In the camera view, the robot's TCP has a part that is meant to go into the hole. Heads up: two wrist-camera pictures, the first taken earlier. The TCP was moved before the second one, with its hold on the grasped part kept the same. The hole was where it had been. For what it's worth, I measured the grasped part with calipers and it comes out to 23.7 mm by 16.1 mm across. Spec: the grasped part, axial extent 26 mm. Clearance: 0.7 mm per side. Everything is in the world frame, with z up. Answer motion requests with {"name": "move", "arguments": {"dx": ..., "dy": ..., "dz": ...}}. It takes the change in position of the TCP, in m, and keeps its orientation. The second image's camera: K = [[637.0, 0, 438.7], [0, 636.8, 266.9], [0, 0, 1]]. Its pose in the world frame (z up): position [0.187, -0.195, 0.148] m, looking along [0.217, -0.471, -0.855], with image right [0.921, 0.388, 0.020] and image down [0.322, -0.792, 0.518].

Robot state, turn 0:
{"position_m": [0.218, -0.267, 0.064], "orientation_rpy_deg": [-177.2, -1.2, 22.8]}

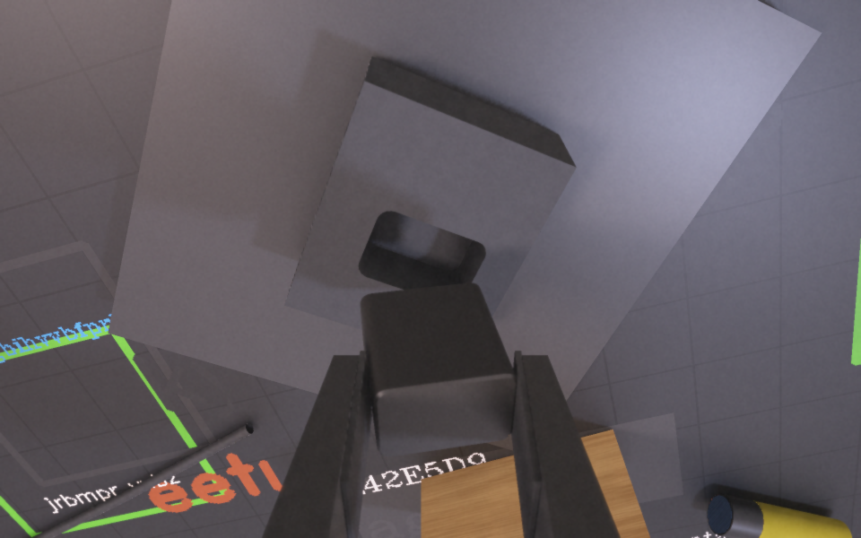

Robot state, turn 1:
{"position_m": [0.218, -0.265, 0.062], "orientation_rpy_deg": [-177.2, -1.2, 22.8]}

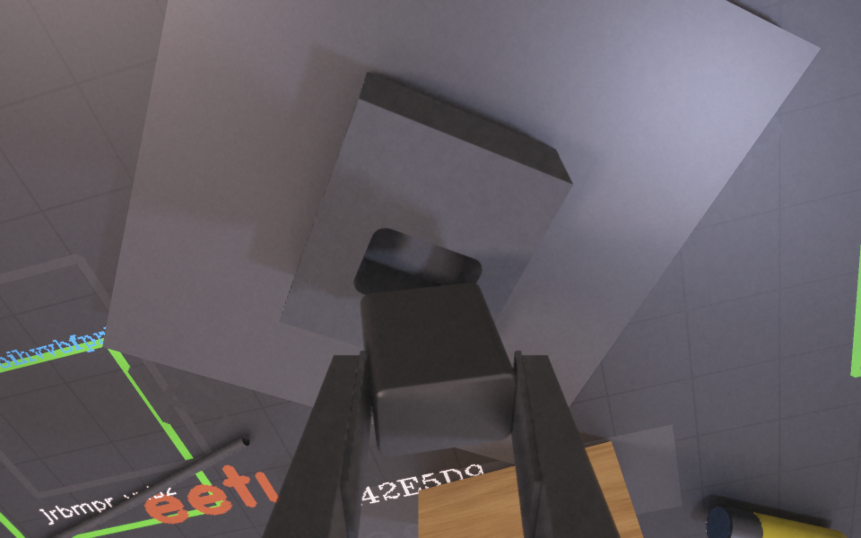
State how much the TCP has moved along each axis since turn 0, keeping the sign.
[0.000, 0.002, -0.002]
